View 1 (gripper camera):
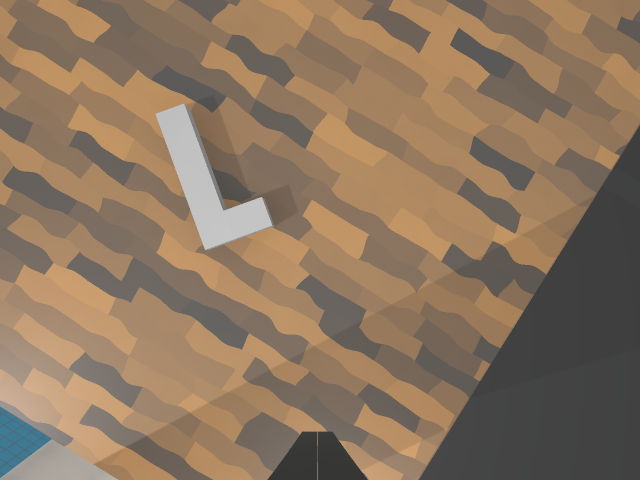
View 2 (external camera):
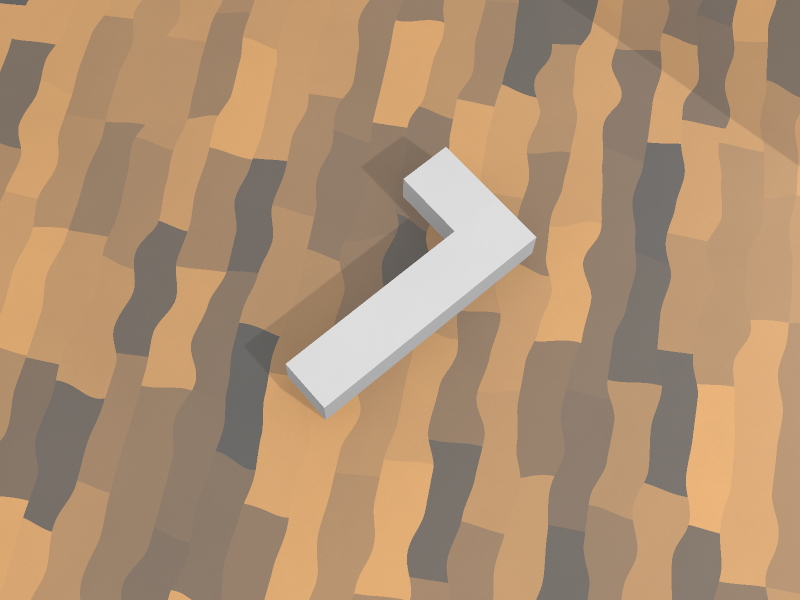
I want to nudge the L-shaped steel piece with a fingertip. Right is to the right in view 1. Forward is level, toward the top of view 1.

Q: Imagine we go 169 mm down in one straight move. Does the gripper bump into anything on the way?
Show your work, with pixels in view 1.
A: Path of the gripper's tip: (317, 443) to (317, 321)
Height above the table: 157 mm to -12 mm
After 157 mm, a finger hits the table at (322, 329).
Answer: Yes.
